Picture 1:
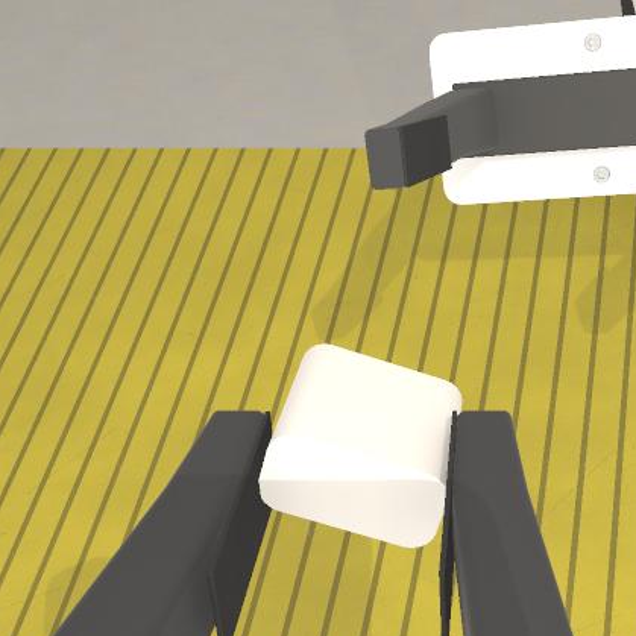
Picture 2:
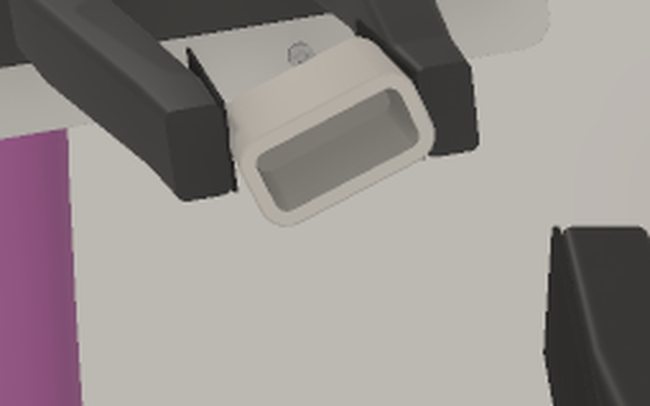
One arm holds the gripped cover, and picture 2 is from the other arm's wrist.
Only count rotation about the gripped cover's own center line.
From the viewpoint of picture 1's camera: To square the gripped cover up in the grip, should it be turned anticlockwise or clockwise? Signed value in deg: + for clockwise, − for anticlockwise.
-19
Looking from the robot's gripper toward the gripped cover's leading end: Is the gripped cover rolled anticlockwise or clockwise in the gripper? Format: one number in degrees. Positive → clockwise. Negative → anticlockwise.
19
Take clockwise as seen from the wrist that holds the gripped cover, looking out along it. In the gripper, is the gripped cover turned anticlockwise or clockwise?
Clockwise
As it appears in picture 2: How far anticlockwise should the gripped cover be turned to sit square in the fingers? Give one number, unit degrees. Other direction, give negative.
-19
